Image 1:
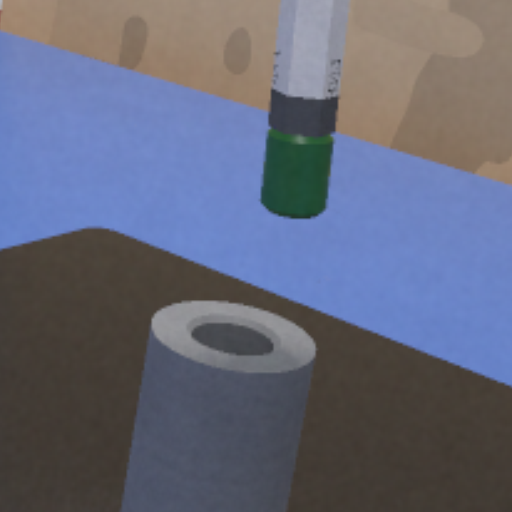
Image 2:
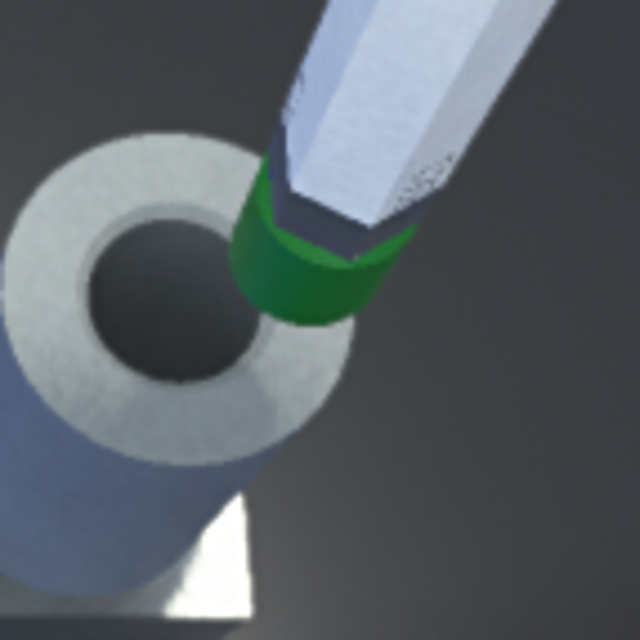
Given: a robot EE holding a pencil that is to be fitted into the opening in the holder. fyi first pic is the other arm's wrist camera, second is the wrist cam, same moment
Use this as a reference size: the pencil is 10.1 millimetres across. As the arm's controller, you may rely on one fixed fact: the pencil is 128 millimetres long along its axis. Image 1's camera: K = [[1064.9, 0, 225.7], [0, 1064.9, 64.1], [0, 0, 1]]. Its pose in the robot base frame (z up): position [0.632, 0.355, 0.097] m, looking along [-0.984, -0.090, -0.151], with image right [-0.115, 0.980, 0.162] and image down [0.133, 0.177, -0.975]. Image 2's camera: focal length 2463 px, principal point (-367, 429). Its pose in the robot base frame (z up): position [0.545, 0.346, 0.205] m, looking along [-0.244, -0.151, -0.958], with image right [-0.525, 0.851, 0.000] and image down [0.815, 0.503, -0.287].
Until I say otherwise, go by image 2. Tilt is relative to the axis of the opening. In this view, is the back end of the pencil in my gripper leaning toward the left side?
Yes

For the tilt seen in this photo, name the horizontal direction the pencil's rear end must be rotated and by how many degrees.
Right, 4.2°

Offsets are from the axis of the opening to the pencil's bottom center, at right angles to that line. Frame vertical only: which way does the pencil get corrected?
Toward the top

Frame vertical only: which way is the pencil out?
Toward the bottom
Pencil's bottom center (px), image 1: (292, 210)
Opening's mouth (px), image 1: (233, 334)
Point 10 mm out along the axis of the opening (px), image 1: (244, 275)
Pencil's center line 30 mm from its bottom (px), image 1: (313, 16)
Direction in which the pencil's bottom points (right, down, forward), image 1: [-0.09, 0.98, 0.17]
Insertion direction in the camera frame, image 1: [-0.16, 0.98, 0.15]
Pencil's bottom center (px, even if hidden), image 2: (304, 260)
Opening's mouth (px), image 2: (177, 296)
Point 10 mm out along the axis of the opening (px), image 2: (206, 249)
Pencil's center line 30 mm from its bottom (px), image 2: (406, 61)
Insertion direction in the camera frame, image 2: [0.00, 0.29, 0.96]
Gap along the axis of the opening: 22.7 mm
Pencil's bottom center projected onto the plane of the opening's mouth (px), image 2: (225, 367)
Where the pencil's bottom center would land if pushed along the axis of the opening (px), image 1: (267, 349)

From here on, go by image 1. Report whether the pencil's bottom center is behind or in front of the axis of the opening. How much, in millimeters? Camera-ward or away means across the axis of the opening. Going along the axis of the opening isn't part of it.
In front, 3.2 mm

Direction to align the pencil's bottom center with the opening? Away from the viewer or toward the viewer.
Away
